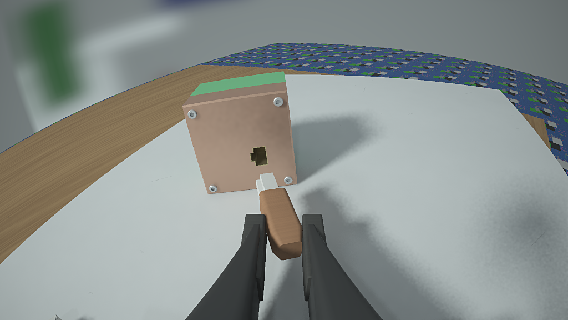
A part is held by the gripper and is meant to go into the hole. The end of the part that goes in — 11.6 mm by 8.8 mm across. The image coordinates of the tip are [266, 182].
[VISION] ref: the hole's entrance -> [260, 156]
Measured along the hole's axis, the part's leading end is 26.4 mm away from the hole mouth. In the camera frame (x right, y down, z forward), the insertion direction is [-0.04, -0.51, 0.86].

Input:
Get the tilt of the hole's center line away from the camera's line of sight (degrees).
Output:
30 deg
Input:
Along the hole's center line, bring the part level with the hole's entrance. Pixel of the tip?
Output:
[267, 157]
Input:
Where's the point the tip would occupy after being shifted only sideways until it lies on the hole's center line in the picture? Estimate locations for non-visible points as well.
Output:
[258, 181]
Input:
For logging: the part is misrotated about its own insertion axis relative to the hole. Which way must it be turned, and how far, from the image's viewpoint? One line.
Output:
counterclockwise 6 degrees
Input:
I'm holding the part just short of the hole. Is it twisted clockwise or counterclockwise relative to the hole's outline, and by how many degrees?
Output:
Clockwise, 6 degrees.
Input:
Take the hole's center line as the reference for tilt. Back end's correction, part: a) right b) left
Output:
b
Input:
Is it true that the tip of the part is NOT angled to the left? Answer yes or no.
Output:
no
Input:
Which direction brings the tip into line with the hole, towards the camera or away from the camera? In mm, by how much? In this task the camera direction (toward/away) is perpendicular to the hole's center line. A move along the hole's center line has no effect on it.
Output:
towards, 0.4 mm
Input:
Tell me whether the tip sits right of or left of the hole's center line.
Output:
right
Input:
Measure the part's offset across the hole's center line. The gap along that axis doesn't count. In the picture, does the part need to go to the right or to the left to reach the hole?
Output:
It needs to go to the left.
